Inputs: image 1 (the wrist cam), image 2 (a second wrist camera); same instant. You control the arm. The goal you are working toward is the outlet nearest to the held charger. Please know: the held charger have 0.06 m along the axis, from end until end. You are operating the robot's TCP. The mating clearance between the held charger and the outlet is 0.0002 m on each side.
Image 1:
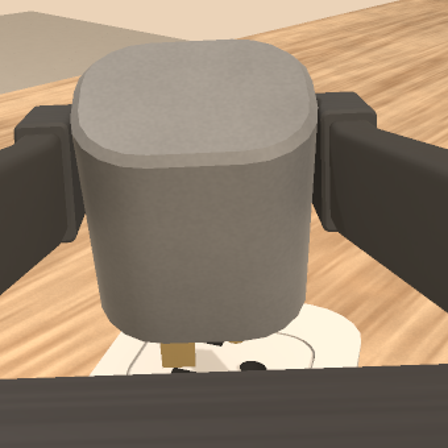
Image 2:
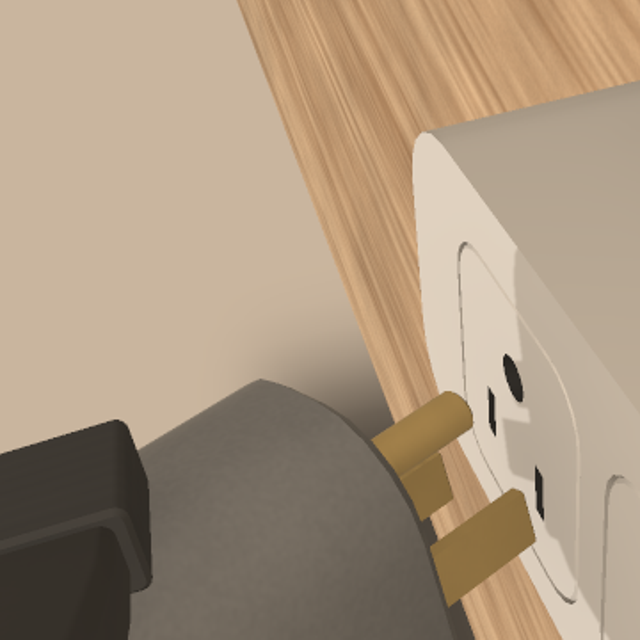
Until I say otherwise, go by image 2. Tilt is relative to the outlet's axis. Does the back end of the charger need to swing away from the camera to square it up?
Yes
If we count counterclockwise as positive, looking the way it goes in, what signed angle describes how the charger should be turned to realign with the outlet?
-17°
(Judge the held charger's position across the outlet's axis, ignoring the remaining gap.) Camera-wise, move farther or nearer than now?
Nearer
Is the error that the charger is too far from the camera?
Yes
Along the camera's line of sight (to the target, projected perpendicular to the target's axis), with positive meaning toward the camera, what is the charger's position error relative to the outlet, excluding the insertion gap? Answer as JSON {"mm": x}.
{"mm": -3}
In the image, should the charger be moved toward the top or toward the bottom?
Top
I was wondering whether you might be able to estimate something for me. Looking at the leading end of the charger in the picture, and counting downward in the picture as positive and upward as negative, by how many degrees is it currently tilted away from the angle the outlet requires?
-17°
